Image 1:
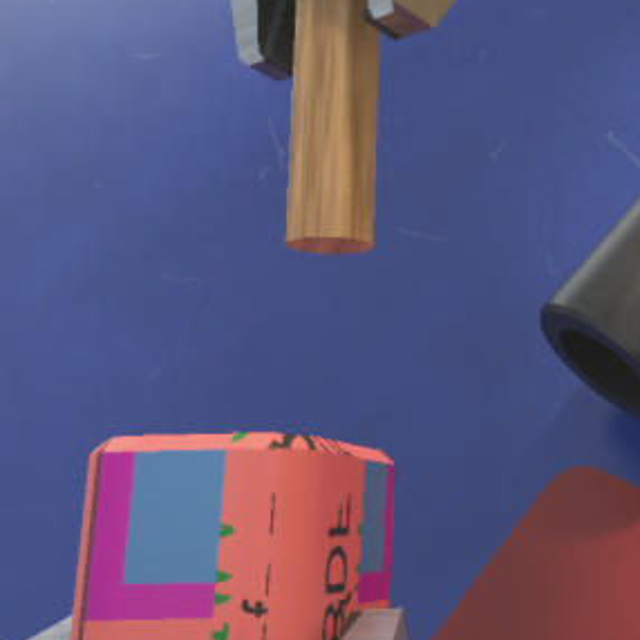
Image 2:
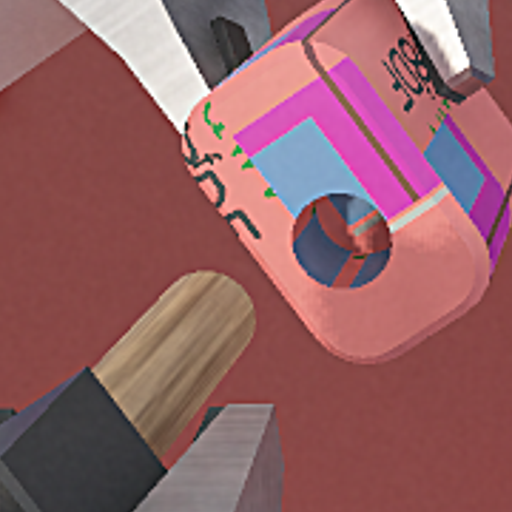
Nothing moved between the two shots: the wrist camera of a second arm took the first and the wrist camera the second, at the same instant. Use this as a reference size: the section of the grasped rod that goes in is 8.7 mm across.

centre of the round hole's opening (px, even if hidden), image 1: [283, 448]
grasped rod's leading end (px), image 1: [329, 245]
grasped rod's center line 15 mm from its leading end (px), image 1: [335, 106]
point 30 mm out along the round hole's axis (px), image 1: [302, 168]
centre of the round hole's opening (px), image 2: [341, 241]
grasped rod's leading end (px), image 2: [207, 317]
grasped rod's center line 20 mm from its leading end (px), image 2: [118, 422]
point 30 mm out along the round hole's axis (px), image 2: [250, 380]
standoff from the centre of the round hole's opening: 20.1 mm
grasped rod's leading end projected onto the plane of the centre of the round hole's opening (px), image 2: [274, 232]
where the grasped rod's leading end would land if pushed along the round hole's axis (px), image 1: [318, 443]
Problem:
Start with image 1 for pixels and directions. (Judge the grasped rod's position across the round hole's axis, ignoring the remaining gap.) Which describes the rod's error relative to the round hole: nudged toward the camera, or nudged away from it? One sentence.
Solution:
It's nudged toward the camera.
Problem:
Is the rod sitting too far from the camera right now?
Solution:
No
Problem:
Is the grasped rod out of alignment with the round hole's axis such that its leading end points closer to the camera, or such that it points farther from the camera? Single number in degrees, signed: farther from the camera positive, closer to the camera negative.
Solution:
1
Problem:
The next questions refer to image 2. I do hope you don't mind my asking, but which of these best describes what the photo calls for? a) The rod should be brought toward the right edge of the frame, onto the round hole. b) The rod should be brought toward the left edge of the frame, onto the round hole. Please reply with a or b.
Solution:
a
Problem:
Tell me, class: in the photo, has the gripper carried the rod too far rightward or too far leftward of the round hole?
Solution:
It has carried it too far leftward.
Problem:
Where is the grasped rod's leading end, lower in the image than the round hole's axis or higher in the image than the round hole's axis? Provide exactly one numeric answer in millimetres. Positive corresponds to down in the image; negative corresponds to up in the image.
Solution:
-0.9
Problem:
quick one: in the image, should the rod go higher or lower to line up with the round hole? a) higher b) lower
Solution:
b
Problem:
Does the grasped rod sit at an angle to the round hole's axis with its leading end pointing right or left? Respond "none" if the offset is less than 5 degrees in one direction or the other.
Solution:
none
